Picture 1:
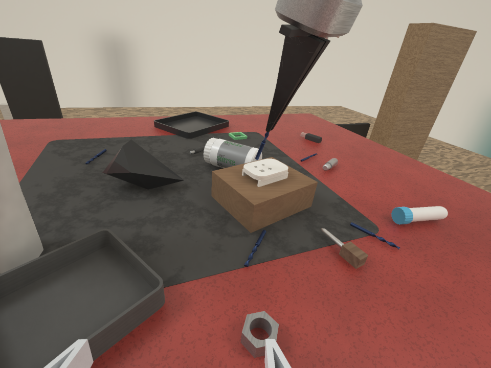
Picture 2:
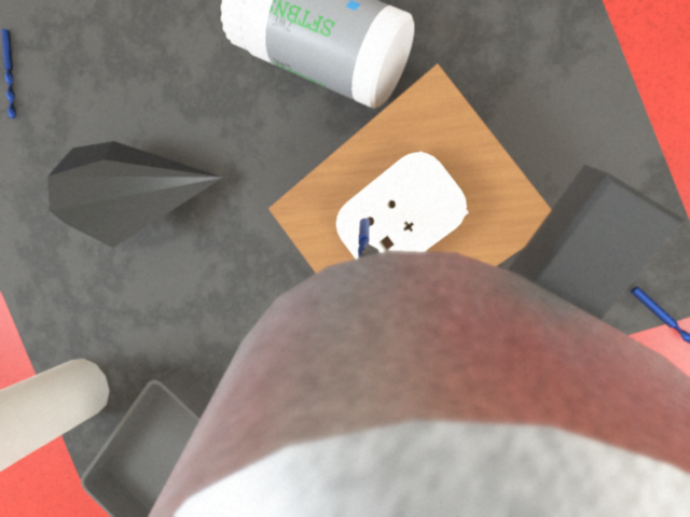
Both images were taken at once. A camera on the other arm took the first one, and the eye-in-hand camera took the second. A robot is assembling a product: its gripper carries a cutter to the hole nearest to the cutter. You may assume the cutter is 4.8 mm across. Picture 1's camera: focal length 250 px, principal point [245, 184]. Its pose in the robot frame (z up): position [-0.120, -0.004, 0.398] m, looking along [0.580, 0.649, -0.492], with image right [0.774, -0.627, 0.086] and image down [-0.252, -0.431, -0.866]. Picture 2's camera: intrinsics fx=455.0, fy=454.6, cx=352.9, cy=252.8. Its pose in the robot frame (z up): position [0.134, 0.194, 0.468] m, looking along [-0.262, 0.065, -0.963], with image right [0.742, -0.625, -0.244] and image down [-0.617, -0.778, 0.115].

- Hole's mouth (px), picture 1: [255, 166]
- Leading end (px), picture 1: [256, 158]
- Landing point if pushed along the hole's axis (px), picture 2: [369, 221]
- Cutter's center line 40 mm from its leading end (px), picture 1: [267, 134]
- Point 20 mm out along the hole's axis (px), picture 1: [257, 152]
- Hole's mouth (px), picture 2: [369, 221]
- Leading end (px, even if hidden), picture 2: [364, 222]
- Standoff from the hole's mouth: 11 mm
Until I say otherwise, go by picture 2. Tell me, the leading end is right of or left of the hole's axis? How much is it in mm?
0 mm
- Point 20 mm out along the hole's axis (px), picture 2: [360, 223]
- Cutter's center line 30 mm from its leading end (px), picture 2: [363, 243]
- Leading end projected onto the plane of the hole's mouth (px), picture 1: [255, 166]
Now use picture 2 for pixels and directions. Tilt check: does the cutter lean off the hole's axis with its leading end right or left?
Left
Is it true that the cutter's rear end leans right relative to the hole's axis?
Yes
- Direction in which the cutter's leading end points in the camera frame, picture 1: [-0.29, 0.70, 0.66]
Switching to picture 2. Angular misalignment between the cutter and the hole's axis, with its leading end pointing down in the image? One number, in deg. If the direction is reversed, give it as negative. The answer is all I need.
-13
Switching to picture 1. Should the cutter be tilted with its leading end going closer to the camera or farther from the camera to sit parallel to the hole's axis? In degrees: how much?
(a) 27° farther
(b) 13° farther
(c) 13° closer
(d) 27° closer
c
